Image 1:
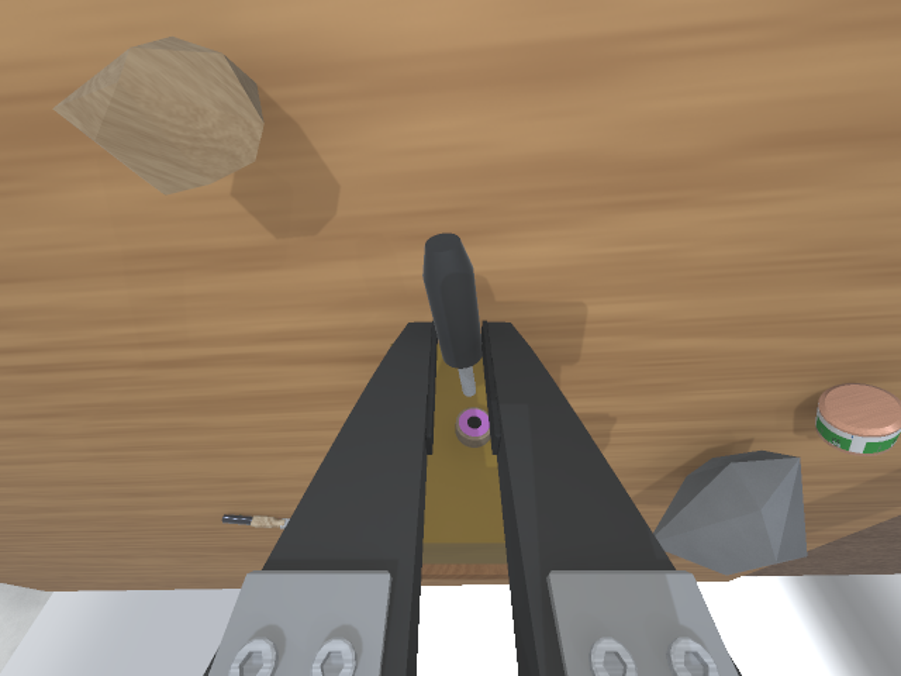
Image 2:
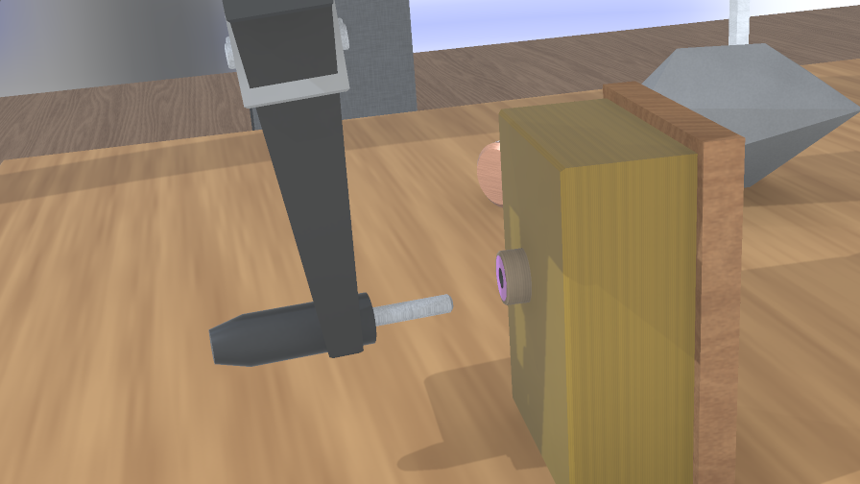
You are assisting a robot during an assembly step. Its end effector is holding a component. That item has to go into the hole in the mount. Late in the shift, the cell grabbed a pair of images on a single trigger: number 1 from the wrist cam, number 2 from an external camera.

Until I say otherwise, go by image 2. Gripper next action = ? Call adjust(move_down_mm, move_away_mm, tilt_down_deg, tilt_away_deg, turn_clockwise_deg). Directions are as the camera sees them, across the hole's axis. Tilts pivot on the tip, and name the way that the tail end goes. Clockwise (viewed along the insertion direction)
adjust(-3.9, 0.3, -3, 8, 0)
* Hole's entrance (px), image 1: (474, 422)
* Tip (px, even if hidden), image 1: (469, 392)
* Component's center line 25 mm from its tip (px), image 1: (459, 334)
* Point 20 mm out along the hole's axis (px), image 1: (477, 384)
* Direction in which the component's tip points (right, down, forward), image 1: [0.14, 0.69, 0.71]
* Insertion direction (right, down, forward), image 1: [0.00, 0.70, 0.71]
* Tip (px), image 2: (451, 302)
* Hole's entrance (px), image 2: (501, 278)
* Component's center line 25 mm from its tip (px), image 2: (337, 323)
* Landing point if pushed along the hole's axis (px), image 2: (503, 296)
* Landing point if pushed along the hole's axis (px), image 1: (468, 412)

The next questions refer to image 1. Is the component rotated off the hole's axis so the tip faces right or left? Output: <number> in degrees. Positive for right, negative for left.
8

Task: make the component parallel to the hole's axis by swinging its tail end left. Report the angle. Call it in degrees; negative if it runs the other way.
-8
